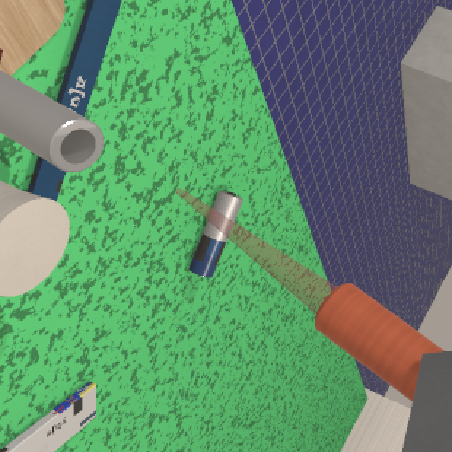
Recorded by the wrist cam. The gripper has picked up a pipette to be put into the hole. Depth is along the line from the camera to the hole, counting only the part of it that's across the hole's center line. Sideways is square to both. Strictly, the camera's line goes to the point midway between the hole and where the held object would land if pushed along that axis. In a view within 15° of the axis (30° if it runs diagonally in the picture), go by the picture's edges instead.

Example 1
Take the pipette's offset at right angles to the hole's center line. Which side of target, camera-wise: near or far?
Near.
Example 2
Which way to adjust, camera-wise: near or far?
Far.
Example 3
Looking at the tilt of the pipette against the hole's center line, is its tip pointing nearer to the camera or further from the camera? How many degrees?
Nearer, 13°
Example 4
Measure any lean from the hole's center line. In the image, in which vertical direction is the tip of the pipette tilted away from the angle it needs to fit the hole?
Up
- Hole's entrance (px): [78, 146]
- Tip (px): [178, 190]
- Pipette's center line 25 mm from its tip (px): [268, 257]
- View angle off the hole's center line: 39°
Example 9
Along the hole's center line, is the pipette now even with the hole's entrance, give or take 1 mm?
No
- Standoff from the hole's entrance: 0.0339 m
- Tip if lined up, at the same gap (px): [177, 204]
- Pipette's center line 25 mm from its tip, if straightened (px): [263, 239]
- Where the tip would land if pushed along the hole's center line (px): [78, 133]
